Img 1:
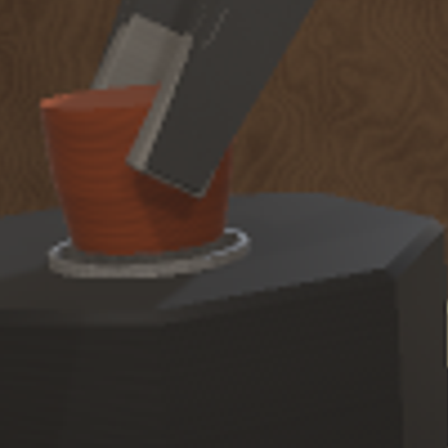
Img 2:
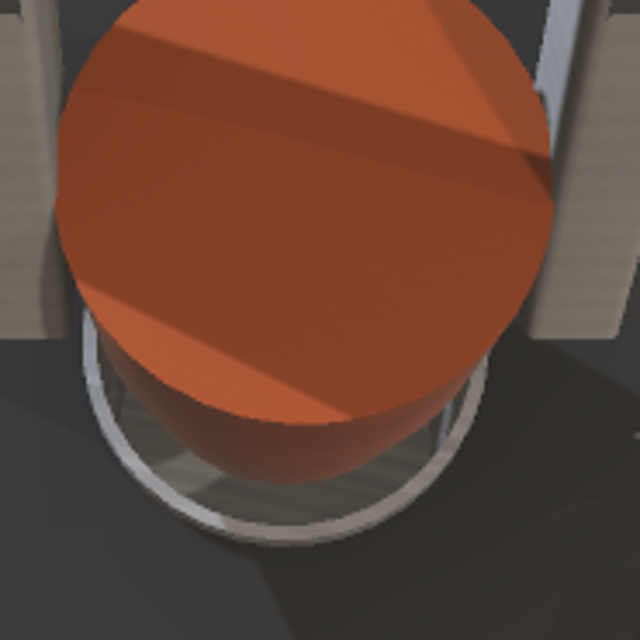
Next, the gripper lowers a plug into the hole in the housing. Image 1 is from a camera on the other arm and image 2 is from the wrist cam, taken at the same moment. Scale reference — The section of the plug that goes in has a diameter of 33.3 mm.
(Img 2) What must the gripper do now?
It's lined up and straight, so guide it straight in.
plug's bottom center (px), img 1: (148, 238)
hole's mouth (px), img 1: (148, 245)
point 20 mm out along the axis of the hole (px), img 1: (138, 137)
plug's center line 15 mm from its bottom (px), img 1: (141, 157)
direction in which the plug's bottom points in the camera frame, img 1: [0.08, 0.98, 0.20]
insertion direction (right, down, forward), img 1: [0.08, 0.98, 0.20]
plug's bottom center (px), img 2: (286, 332)
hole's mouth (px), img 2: (285, 340)
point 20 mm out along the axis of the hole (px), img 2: (297, 233)
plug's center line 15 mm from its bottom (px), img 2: (295, 254)
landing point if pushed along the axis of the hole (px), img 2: (285, 338)
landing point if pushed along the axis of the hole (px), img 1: (149, 245)

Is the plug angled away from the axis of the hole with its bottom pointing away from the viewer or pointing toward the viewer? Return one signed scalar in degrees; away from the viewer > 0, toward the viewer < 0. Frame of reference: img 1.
0
